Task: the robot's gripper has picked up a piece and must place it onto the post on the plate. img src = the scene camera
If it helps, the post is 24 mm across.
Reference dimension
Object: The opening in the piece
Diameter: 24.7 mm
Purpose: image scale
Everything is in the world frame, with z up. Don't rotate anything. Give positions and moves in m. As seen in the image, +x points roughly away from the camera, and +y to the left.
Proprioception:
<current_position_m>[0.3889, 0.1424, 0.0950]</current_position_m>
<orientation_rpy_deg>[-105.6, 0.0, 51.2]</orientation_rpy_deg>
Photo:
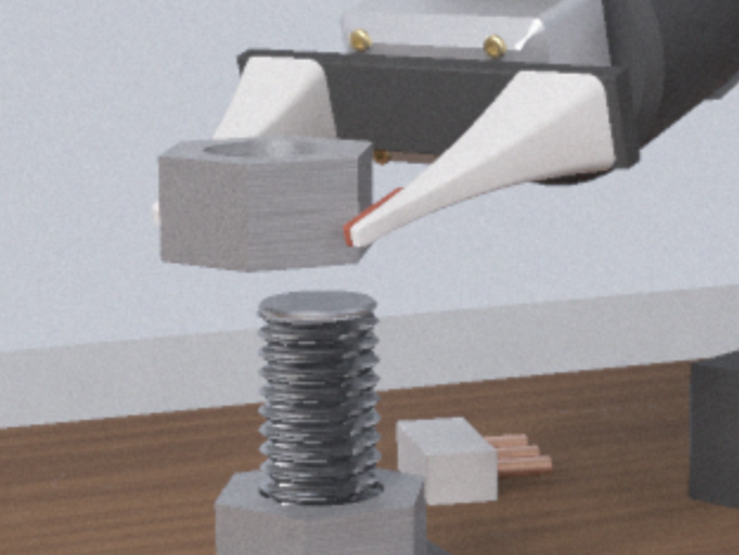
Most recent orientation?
[-105.6, 0.0, 51.2]
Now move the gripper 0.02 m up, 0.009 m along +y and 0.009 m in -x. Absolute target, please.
[0.3799, 0.1514, 0.1150]
